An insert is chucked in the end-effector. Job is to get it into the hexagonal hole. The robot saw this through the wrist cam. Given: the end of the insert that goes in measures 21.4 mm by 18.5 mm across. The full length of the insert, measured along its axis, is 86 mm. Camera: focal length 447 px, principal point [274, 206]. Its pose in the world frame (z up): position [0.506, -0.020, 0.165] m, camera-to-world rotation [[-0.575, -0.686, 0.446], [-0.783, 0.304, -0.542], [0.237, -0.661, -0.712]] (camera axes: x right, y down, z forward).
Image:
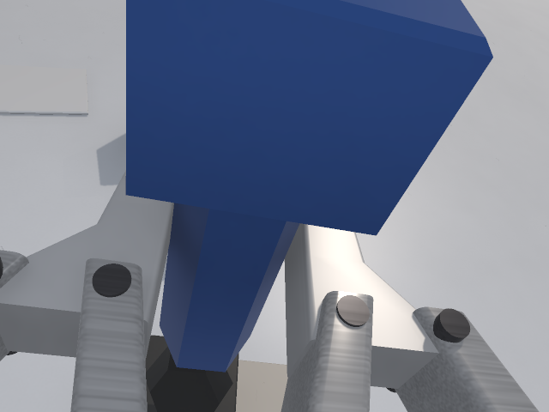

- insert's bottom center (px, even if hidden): [204, 333]
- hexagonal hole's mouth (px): [189, 379]
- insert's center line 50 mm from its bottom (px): [245, 187]
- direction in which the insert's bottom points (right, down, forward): [-0.24, 0.66, 0.71]
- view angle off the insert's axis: 26.8°
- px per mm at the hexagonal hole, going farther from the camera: 3.8
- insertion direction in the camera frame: [-0.24, 0.66, 0.71]
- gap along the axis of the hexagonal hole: 22.4 mm
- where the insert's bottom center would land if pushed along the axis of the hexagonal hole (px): [194, 370]
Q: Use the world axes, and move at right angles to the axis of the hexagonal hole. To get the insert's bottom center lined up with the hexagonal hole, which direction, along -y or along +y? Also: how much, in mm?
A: +y, 2.4 mm
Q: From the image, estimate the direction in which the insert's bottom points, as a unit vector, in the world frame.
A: [0.00, 0.00, -1.00]
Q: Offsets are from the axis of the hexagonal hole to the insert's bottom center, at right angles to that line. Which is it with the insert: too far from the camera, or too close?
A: Too far from the camera, 2.5 mm.
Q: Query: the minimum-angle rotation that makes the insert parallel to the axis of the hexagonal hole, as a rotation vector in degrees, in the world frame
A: [0, 0, 0]
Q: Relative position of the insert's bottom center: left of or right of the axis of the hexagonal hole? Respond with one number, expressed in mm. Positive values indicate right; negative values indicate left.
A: 0.9
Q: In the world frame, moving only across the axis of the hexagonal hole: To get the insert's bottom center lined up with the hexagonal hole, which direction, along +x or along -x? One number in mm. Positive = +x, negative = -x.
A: -1.2
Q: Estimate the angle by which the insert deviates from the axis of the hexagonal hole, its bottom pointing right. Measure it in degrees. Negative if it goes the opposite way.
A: -0.1
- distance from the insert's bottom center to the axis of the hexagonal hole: 2.7 mm
